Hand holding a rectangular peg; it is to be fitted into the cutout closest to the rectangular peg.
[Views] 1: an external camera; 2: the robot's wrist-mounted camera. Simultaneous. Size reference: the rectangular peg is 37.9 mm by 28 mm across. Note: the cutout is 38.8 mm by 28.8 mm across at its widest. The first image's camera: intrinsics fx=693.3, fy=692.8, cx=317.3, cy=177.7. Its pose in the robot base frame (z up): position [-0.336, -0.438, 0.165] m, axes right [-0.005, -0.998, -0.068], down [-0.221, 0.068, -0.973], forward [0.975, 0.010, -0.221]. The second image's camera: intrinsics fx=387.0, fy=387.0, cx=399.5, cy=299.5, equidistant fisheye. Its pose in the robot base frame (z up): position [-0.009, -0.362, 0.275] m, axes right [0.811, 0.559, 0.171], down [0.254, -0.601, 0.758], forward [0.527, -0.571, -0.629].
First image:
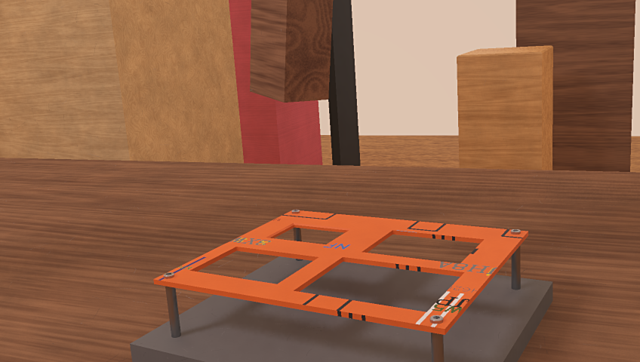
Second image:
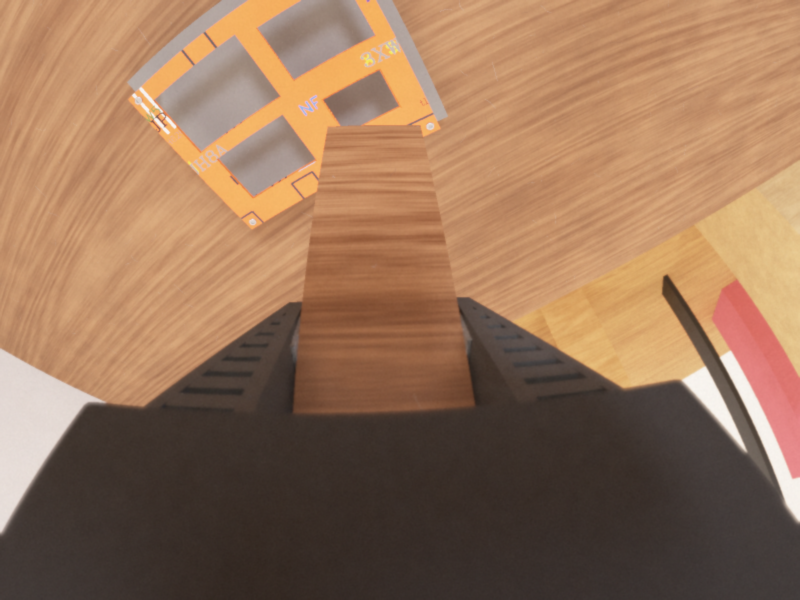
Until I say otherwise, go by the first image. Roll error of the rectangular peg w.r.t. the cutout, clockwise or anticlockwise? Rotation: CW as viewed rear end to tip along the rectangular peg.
Clockwise
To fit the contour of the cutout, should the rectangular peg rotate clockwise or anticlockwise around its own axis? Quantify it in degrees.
Anticlockwise, 26.6°
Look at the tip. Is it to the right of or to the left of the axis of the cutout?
Left
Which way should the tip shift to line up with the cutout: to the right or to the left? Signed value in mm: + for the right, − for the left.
5.7
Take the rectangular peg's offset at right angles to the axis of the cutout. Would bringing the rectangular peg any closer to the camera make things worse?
Yes
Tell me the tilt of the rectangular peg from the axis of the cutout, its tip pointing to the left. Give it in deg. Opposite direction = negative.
6.2
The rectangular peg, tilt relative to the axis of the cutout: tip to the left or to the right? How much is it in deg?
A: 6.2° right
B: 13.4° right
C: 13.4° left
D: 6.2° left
D
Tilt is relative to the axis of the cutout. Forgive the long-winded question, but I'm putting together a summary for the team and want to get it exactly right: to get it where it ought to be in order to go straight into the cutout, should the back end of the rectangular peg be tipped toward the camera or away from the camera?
Away
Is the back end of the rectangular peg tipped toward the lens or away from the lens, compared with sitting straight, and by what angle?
Toward the lens, 3.5°
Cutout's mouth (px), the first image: (308, 233)
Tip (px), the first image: (288, 95)
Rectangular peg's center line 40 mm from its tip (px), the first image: (290, 21)
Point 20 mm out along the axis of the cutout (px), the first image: (306, 200)
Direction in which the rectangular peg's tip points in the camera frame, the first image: [-0.04, 0.96, 0.28]
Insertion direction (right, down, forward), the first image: [0.07, 0.97, 0.22]
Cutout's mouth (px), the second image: (361, 103)
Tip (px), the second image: (374, 153)
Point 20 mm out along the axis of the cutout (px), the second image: (365, 115)
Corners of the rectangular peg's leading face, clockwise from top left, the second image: (327, 126), (420, 125), (416, 178), (332, 180)
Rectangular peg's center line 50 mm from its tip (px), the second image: (376, 232)
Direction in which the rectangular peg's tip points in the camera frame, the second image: [-0.06, -0.80, 0.59]
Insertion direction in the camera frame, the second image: [-0.17, -0.76, 0.63]
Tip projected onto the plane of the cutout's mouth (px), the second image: (358, 92)
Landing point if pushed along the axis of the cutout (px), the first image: (299, 236)
